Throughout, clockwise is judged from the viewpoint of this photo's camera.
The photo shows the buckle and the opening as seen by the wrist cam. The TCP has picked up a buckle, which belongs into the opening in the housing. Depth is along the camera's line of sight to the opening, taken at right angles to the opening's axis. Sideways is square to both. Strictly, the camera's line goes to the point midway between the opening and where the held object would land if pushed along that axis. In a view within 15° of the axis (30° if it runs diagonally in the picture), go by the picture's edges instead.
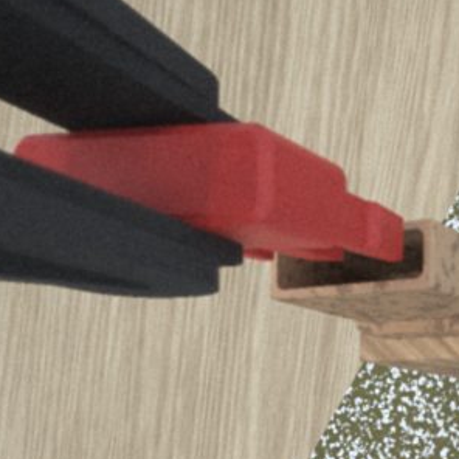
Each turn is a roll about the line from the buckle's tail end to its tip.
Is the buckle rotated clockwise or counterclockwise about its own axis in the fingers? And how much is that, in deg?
3° clockwise
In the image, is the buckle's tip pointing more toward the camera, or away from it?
away
